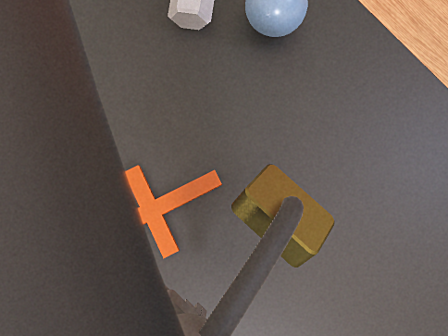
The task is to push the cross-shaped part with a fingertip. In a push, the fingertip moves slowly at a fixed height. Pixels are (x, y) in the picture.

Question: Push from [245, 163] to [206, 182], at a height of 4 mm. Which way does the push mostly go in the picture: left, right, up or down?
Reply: left

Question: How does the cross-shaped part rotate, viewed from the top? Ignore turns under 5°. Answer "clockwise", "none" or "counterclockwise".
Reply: none
